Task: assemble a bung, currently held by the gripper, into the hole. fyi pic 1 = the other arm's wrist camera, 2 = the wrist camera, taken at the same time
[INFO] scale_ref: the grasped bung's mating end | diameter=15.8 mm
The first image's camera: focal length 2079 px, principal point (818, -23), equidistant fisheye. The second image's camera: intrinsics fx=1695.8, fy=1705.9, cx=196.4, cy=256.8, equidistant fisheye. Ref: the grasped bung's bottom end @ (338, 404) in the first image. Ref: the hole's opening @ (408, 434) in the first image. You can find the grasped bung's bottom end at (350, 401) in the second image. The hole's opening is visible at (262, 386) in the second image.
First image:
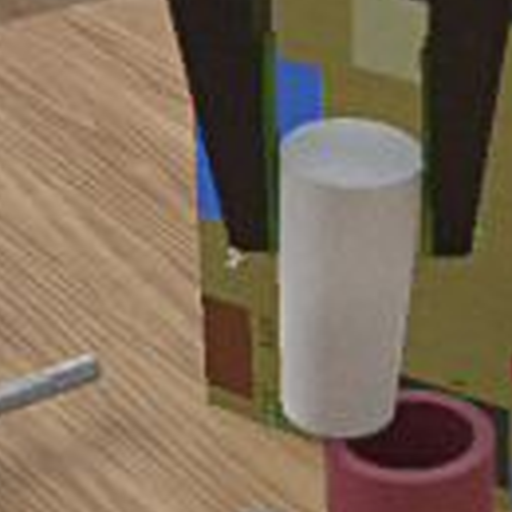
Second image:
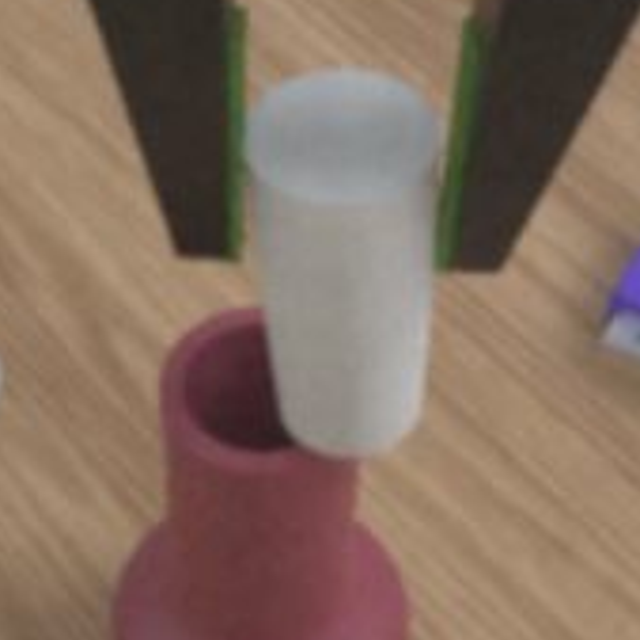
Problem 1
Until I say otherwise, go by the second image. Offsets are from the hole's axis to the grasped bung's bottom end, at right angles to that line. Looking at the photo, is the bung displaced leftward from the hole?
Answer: No
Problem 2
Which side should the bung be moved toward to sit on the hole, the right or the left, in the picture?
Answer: left
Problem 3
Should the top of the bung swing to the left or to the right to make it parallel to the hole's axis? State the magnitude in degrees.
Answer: 4 degrees right
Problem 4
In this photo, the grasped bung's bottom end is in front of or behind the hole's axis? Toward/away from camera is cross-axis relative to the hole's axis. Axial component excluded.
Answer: In front
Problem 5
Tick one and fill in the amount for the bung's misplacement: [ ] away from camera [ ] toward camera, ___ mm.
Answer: Toward camera, 3 mm
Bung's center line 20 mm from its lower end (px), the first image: (345, 265)
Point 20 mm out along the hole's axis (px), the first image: (407, 291)
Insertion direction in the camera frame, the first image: [-0.08, 0.94, 0.34]
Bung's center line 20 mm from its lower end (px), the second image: (345, 260)
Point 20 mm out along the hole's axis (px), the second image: (263, 254)
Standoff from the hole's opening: 2 mm
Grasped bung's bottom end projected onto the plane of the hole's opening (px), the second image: (349, 413)
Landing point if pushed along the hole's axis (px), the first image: (338, 418)
